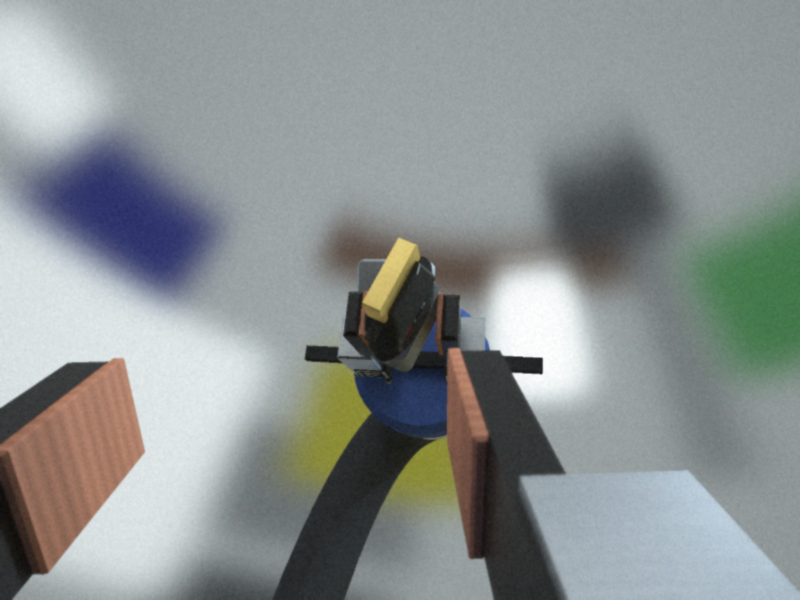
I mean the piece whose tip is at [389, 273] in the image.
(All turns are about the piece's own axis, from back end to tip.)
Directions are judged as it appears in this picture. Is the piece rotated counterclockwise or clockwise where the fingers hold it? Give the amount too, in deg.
Clockwise, 22 degrees
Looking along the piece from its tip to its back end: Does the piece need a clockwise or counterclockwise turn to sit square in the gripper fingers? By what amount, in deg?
Counterclockwise, 22 degrees
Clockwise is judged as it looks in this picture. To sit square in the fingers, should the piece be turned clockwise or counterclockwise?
Counterclockwise
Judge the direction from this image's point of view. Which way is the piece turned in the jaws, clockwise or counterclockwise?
Clockwise
